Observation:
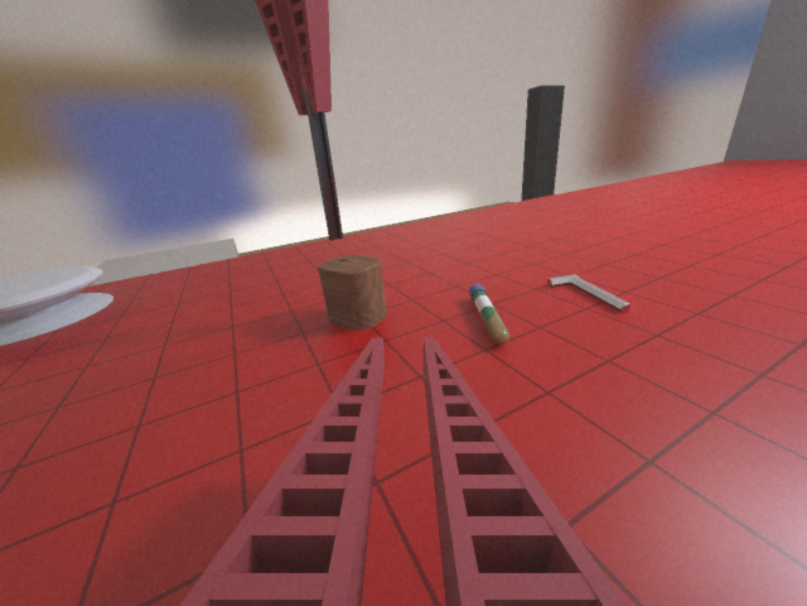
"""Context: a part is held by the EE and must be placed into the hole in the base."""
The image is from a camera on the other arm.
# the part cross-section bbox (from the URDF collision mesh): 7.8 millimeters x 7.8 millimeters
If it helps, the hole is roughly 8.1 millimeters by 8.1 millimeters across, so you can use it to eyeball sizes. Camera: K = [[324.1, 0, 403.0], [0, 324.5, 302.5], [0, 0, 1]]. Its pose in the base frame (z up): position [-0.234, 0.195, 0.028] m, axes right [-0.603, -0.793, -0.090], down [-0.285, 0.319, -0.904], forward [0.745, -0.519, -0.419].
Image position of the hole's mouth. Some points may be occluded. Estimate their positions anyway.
(340, 260)

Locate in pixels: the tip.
(335, 239)

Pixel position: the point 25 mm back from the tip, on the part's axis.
(328, 199)

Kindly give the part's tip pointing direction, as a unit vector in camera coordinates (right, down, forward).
[0.07, 0.90, 0.43]

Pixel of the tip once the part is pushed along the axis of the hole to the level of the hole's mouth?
(339, 262)

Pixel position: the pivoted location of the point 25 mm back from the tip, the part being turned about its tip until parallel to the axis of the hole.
(327, 199)

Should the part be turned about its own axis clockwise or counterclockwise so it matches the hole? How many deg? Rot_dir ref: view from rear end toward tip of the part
Can't tell exactly from this view: probably between 32° clockwise and 17° counterclockwise. I'd look again from closer, or from another side.

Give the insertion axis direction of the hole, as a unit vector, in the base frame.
[0.00, 0.00, -1.00]

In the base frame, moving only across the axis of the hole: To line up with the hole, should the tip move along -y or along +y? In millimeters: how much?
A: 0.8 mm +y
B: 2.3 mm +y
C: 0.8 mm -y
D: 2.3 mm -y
D

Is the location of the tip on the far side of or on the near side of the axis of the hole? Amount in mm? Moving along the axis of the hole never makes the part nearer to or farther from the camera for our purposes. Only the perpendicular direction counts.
Can't tell exactly from this view: somewhere between 5.0 mm to the near side and 9.0 mm to the far side. I'd look again from closer, or from another side.

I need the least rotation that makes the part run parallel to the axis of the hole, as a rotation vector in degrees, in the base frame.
[-1, 1, 0]
